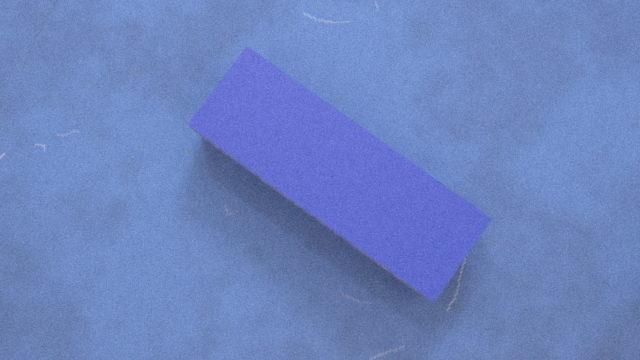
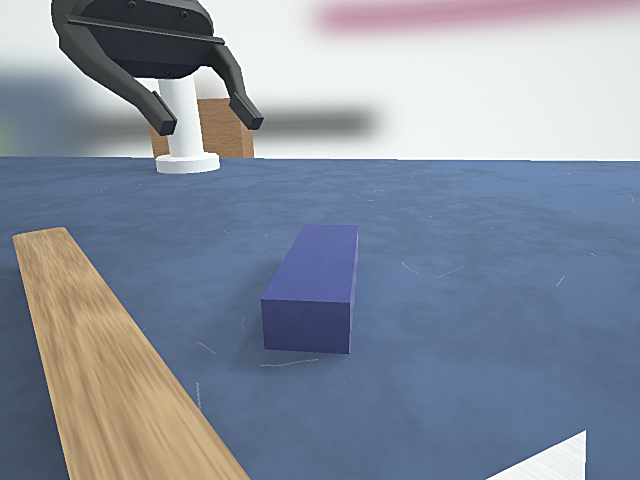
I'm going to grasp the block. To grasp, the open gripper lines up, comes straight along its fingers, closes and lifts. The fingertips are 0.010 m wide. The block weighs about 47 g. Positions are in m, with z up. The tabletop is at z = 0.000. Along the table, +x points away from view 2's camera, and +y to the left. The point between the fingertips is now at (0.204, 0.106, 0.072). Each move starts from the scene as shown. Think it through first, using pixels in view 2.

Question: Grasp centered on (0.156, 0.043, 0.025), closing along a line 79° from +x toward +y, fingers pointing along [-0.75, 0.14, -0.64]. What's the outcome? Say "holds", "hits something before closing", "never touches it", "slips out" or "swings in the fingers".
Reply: Open fingertips: (274, 218) and (377, 222)
Their height above the table: 0.025 m
Way in: clear.
Between the pads: nothing. They close 0.002 m to the side of it.
Answer: never touches it

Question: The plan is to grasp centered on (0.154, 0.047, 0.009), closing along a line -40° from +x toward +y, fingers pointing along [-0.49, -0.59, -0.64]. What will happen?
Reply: Open fingertips: (280, 267) and (347, 238)
Their height above the table: 0.009 m
Way in: clear.
The fingers overlap it by 0.018 m from their tips.
They meet a corner or a slope.
That's too steep for friction to hold.
Answer: It slips out as the fingers close.

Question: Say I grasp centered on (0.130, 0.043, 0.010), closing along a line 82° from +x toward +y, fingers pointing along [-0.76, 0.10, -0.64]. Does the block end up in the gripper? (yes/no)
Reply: Open fingertips: (269, 264) and (384, 268)
Their height above the table: 0.010 m
Way in: clear.
The fingers overlap it by 0.021 m from their tips.
Width at the pads: 0.029 m
Once gripped, the pads press on it head-on.
Weight: about 47 g
Center of mass: (321, 274)
The pads can hold that.
Answer: yes

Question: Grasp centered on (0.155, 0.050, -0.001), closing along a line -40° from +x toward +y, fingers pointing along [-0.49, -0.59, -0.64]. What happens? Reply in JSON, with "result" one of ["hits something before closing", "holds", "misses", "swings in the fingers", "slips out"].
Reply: Open fingertips: (275, 284) and (341, 253)
Their height above the table: -0.001 m
Way in: a finger hits the table at (252, 282).
Answer: {"result": "hits something before closing"}

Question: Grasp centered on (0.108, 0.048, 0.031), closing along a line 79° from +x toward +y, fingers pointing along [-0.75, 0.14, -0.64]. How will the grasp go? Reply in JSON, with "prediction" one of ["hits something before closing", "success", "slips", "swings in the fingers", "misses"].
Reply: Open fingertips: (246, 237) and (380, 242)
Their height above the table: 0.031 m
Way in: clear.
Between the pads: nothing. They close 0.009 m to the side of it.
Answer: {"prediction": "misses"}

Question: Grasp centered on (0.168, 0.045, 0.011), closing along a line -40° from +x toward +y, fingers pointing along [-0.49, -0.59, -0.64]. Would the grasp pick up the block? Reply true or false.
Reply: Open fingertips: (287, 252) and (348, 227)
Their height above the table: 0.011 m
Way in: clear.
The fingers overlap it by 0.010 m from their tips.
They meet a corner or a slope.
That's too steep for friction to hold.
Answer: false
